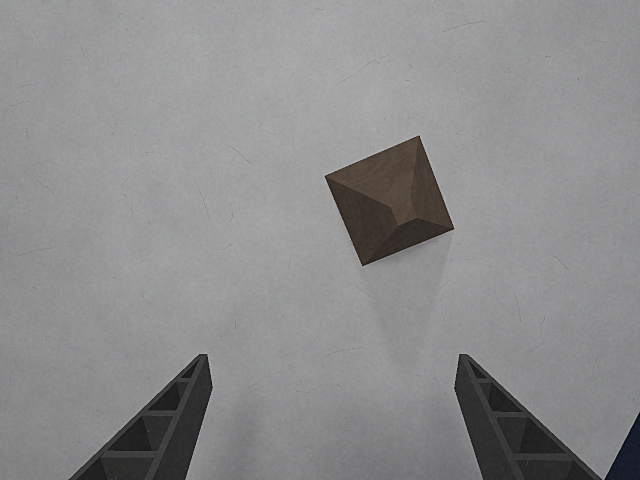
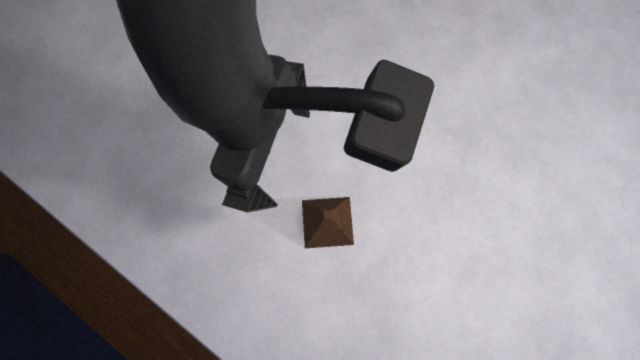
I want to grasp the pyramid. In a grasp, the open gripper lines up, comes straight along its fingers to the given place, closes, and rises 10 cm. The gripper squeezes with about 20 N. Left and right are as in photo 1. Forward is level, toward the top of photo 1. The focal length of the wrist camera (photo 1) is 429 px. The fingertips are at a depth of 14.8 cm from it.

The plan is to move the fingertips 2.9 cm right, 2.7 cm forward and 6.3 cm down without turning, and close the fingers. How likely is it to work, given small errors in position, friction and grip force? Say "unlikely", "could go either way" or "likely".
unlikely

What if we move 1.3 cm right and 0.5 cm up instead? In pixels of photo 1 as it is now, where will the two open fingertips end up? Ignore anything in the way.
(245, 379) and (502, 379)

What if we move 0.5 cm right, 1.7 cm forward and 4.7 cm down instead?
(249, 284) and (440, 284)
